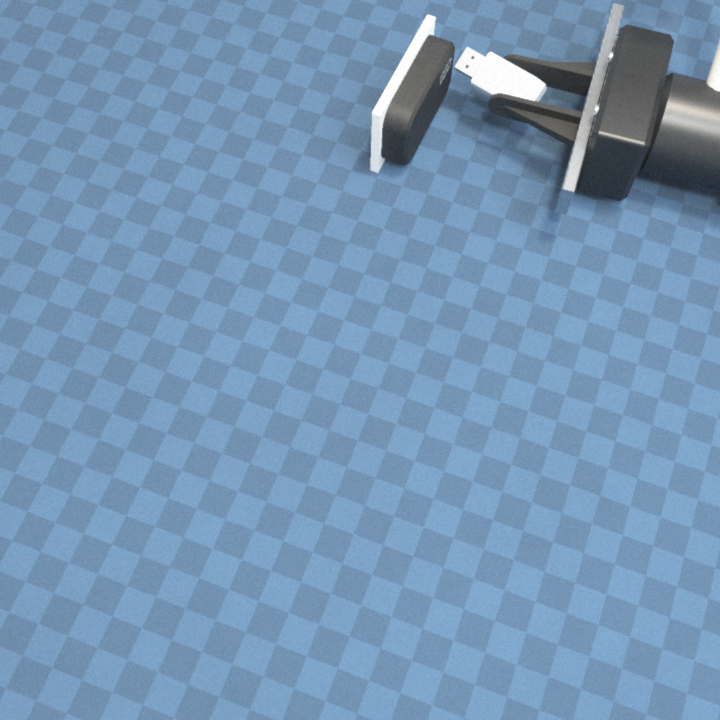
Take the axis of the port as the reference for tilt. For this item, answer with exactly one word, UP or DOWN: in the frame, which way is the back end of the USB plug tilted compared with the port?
DOWN

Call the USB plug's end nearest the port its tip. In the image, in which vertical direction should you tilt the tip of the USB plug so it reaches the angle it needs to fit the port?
Down

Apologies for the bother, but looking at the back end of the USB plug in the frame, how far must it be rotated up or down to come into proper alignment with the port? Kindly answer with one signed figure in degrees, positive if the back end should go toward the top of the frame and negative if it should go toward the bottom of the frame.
+9°

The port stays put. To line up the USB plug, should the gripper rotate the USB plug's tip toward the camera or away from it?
Rotate the tip 7° toward the camera.

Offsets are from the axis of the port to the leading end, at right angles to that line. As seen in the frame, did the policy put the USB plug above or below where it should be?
Above

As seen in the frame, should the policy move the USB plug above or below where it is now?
Below

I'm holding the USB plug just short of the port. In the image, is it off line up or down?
up
